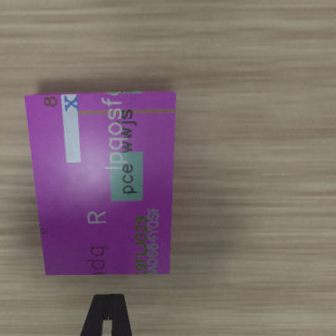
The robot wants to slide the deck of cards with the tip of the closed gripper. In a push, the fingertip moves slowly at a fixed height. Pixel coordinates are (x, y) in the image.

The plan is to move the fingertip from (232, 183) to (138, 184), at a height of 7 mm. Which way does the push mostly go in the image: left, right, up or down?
left

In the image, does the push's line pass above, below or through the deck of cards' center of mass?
Through it

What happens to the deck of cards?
It slides along with almost no turn.
